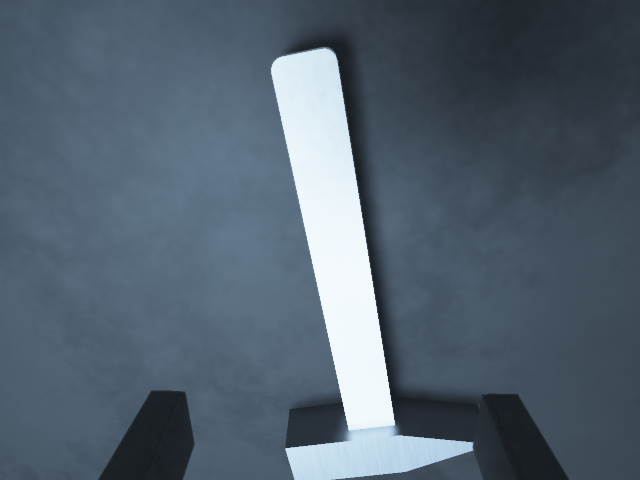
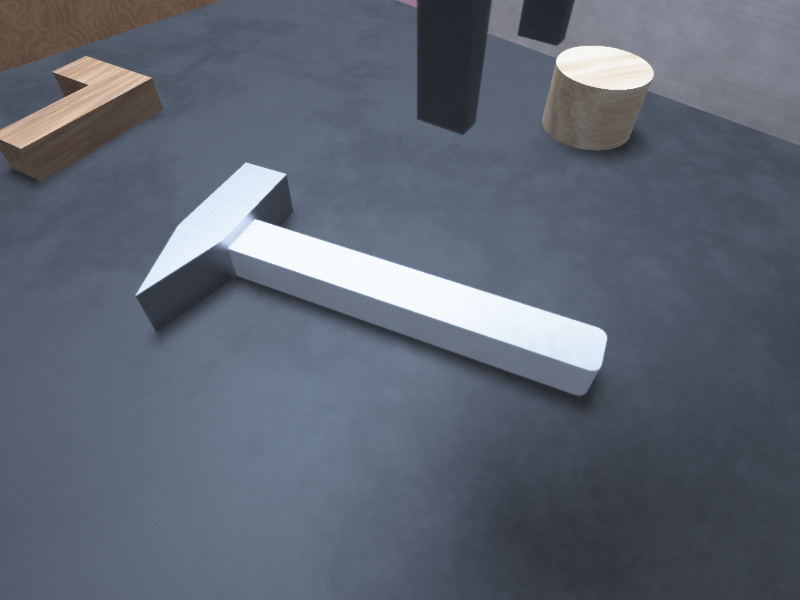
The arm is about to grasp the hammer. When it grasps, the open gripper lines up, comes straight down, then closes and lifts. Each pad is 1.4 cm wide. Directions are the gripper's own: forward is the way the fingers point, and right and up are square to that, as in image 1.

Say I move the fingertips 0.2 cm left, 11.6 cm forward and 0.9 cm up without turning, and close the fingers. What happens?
It swings in the fingers, since they grip too far from its center of mass.

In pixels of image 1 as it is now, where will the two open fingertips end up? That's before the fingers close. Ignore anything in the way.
[261, 186] and [393, 185]

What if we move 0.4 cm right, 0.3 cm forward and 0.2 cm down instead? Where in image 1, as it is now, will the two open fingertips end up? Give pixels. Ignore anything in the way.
[213, 415] and [489, 418]

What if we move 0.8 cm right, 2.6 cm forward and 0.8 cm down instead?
[256, 362] and [474, 363]

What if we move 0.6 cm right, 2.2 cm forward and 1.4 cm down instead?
[246, 390] and [467, 392]

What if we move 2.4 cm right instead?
[315, 419] and [605, 422]
